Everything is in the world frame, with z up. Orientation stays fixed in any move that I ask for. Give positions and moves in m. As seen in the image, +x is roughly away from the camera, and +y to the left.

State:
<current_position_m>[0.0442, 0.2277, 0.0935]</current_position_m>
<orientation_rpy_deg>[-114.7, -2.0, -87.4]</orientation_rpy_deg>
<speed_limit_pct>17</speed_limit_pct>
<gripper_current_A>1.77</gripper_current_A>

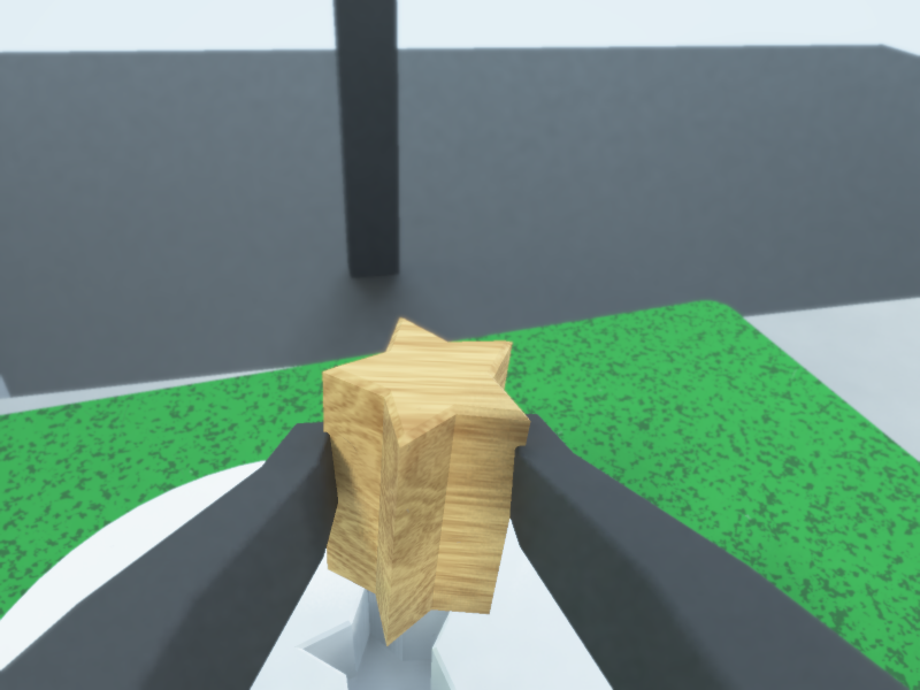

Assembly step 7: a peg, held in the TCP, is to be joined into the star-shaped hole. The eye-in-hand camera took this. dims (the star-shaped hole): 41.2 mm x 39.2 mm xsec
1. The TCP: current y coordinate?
0.2277

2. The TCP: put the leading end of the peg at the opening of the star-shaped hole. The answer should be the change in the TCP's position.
[-0.0024, 0.0071, -0.0279]

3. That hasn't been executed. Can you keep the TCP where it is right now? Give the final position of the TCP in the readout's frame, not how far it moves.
[0.0442, 0.2277, 0.0935]
